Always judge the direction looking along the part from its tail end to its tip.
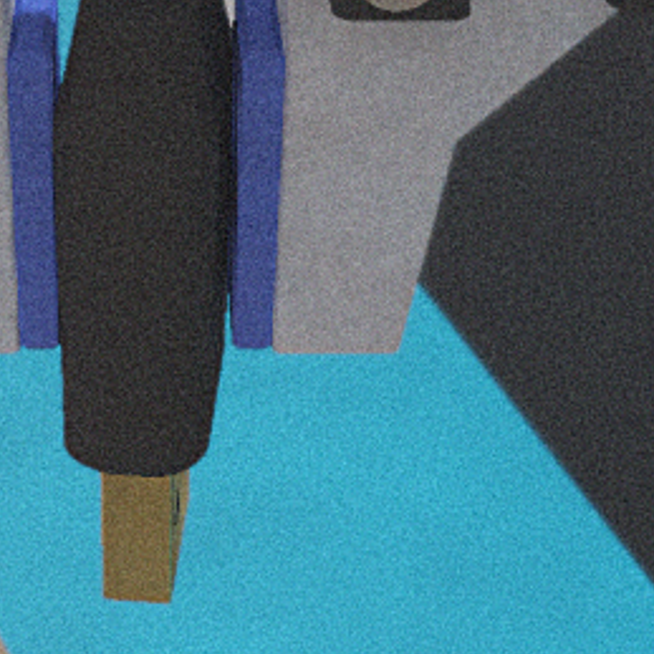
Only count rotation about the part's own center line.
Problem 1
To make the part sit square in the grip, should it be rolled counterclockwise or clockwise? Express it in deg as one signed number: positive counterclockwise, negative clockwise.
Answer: 7
